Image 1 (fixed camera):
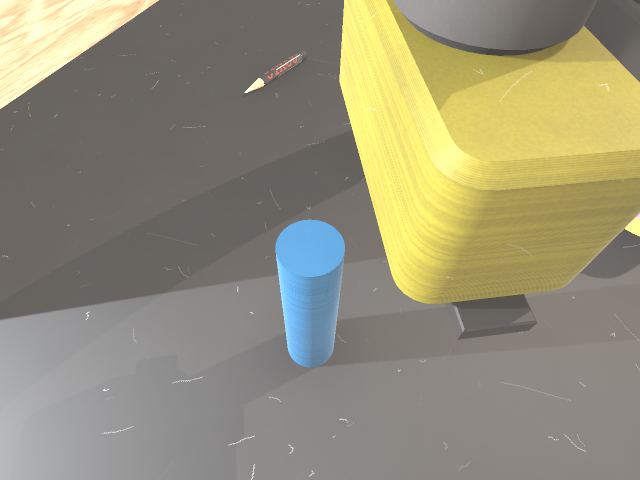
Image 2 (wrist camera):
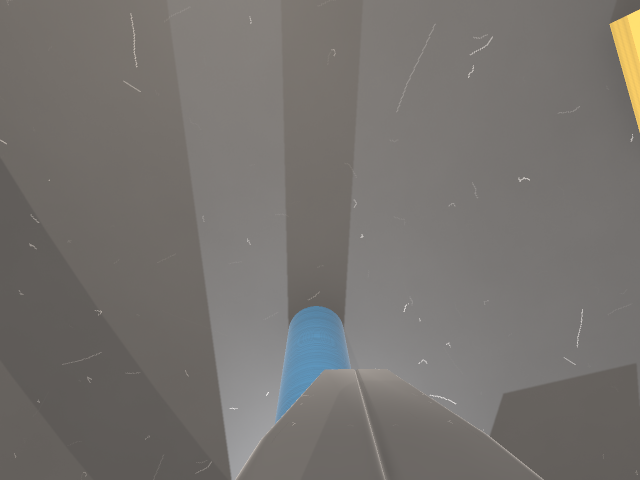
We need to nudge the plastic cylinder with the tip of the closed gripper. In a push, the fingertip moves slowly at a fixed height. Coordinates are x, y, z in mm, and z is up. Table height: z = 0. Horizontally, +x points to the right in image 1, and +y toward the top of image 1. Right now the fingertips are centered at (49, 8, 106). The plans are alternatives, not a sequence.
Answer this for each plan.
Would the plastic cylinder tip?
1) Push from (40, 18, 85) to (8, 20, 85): Yes.
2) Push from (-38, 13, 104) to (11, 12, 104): Yes.
